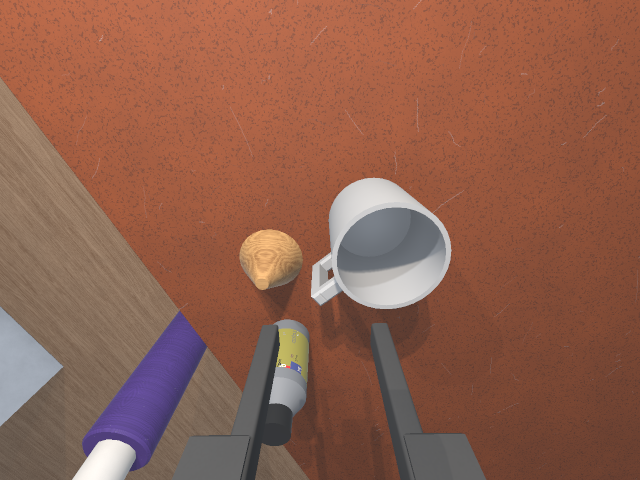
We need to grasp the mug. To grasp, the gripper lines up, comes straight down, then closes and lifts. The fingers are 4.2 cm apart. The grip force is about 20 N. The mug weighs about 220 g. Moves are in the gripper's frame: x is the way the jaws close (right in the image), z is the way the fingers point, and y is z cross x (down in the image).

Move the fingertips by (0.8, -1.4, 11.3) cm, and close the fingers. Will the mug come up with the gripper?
Yes

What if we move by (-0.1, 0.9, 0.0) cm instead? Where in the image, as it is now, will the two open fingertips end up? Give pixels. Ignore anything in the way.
(279, 349) and (368, 348)

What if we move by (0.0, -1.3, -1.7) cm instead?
(271, 337) and (378, 335)

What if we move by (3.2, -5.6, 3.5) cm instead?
(345, 196) and (429, 194)

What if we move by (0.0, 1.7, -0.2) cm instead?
(281, 364) and (369, 363)

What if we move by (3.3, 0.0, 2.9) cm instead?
(346, 297) and (422, 295)

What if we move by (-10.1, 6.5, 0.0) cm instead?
(106, 429) and (182, 428)

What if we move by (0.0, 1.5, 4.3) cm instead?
(290, 305) and (358, 304)

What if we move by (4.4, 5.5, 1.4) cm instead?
(365, 391) and (437, 391)
